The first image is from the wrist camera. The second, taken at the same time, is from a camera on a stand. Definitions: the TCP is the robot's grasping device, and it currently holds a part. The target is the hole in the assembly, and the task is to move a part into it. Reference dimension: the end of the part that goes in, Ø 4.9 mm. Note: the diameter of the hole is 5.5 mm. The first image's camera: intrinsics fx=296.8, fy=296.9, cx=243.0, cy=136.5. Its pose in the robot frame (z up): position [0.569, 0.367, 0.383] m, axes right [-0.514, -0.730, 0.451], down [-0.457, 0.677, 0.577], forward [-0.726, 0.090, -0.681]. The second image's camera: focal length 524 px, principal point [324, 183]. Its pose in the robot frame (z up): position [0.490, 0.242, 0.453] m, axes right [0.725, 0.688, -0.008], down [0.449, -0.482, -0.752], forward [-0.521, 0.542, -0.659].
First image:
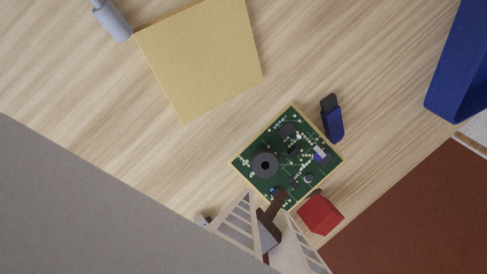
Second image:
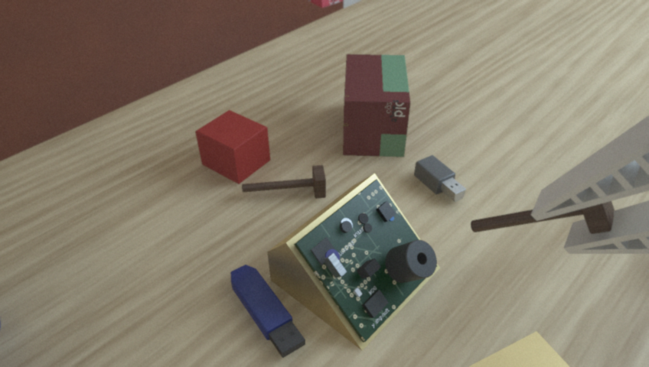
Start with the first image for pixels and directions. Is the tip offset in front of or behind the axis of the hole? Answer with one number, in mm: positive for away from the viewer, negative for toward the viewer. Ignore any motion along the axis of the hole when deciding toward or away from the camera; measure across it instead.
6.6
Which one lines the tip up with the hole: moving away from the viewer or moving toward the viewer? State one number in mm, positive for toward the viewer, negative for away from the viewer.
6.6
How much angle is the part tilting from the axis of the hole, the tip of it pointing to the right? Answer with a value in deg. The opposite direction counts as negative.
20
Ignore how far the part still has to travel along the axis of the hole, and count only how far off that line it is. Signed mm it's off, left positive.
-4.6 mm
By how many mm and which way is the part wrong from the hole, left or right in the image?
4.6 mm right
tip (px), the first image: [283, 193]
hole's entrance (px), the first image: [265, 165]
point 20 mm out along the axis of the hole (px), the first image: [267, 174]
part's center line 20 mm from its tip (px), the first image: [273, 208]
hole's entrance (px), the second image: [422, 258]
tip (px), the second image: [473, 226]
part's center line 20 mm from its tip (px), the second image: [523, 217]
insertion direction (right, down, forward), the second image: [-0.47, 0.29, 0.83]
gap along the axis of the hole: 40.2 mm
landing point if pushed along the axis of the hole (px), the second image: [410, 246]
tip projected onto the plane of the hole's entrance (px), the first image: [275, 172]
